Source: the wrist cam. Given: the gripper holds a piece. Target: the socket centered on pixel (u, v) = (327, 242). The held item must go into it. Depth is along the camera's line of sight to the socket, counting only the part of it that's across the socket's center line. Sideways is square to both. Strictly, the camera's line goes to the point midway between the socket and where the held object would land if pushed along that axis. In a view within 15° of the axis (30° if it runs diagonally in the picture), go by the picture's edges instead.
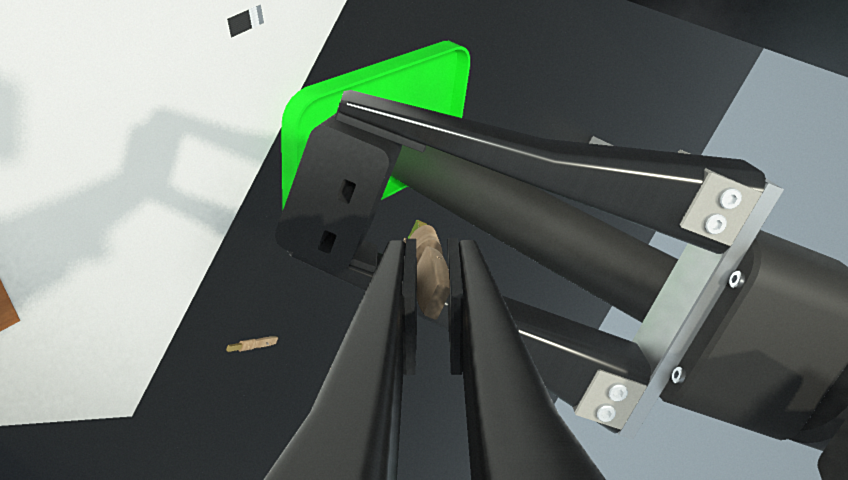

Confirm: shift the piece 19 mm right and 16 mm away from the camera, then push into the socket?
No. That move goes the wrong way. Swing the piece's rear end 7° left and 10° away from the camera, pivoting on its tip. Turn it 3° counterclockwise, as seen from its rear end. Move the piece 19 mm left and 16 mm away from the camera. Then push it straight in.
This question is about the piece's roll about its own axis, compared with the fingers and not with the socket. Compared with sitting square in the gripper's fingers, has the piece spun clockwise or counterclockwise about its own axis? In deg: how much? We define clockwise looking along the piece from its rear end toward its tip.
25° clockwise
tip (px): (417, 230)
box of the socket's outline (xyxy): [317, 229, 337, 254]
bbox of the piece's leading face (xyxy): [408, 219, 427, 242]
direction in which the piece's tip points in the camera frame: [-0.07, -0.23, 0.97]
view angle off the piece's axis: 14°
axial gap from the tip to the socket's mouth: 2 mm
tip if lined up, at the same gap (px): (325, 244)
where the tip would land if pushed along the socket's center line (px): (418, 228)
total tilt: 12°
